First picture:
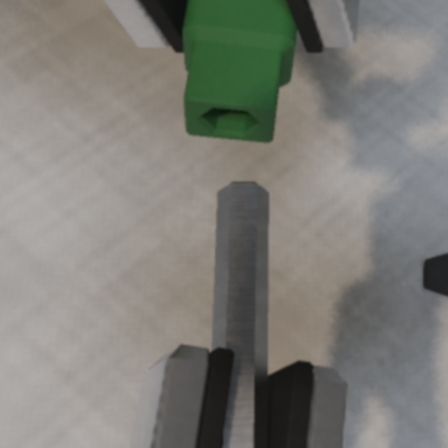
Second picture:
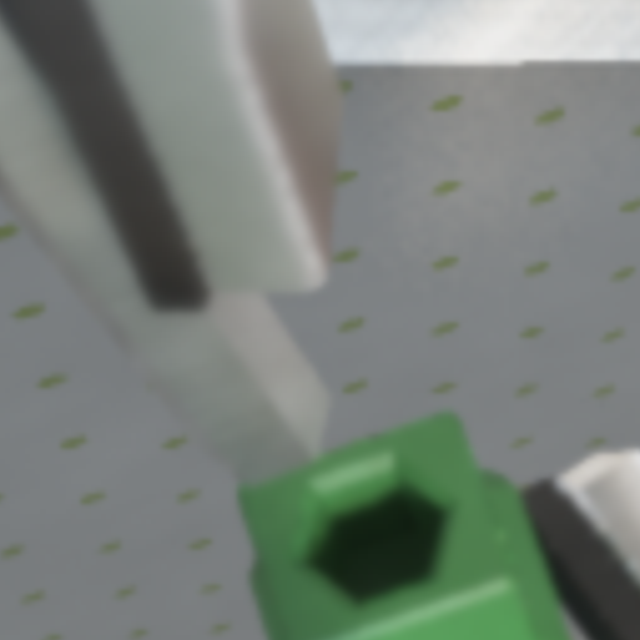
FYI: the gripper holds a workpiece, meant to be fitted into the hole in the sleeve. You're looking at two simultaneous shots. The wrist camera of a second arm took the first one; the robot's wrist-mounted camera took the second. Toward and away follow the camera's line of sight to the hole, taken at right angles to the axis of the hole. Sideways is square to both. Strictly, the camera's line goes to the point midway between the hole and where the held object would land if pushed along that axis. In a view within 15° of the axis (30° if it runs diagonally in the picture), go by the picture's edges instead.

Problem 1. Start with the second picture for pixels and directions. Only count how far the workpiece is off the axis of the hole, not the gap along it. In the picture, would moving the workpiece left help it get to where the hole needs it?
No

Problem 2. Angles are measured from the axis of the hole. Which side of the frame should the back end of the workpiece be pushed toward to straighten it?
Right

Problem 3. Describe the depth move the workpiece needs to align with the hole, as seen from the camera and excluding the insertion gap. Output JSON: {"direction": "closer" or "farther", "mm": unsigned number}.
{"direction": "closer", "mm": 3.2}

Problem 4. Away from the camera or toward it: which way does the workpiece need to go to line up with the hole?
toward

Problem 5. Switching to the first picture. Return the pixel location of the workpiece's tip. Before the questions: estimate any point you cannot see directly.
(243,189)

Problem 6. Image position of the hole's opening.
(229,122)

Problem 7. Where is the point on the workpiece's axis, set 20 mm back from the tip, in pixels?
(240,342)

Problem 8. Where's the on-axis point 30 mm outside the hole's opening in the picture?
(197,351)

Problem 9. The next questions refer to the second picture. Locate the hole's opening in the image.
(372,530)

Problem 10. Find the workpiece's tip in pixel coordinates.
(268,426)

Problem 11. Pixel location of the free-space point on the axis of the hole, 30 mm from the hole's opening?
(235,223)

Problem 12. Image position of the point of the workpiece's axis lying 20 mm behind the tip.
(121,227)

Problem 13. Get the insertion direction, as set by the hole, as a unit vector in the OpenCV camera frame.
[0.03, 0.44, 0.90]

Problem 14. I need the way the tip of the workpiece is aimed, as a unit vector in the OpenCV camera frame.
[0.12, 0.41, 0.91]

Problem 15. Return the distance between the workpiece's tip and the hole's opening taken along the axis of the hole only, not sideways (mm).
8.0 mm

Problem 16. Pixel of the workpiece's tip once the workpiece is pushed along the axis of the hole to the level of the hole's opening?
(303,499)

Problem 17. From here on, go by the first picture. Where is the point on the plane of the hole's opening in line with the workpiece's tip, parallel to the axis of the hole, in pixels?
(250,135)

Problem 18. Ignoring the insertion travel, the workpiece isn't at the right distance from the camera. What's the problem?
It's too far from the camera.

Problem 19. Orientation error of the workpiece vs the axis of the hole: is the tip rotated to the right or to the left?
left

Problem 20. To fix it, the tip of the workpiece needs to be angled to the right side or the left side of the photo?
It needs to be angled to the right side.
